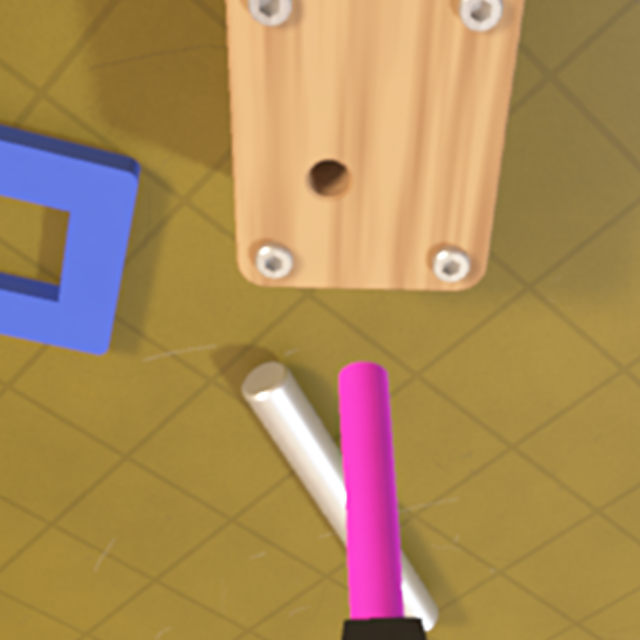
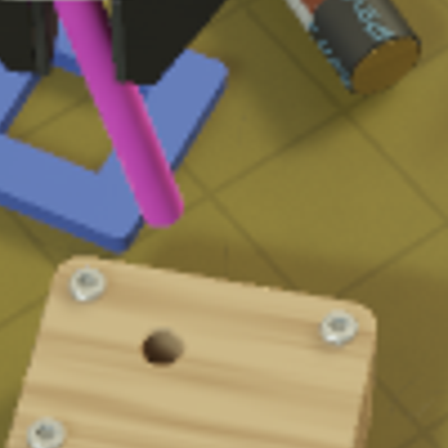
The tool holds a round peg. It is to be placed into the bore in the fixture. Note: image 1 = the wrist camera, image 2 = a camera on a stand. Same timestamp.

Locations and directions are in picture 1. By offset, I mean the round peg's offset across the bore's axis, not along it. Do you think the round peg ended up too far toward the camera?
Yes

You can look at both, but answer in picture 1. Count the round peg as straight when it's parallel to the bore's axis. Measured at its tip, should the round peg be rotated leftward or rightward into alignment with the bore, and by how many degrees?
Rightward, 2°

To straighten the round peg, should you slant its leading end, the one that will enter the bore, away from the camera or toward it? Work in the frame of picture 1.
away

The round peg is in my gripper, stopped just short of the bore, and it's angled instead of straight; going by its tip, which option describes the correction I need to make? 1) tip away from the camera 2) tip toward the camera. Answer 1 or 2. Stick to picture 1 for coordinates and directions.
1

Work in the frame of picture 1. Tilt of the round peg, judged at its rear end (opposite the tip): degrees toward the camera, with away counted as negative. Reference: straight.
-11°

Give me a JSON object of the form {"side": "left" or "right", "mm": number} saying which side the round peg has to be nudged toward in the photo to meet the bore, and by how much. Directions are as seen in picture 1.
{"side": "left", "mm": 4.2}

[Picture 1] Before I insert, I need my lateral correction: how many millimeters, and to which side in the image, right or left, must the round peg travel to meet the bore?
4.2 mm, left

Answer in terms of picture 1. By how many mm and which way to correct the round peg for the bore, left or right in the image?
4.2 mm left
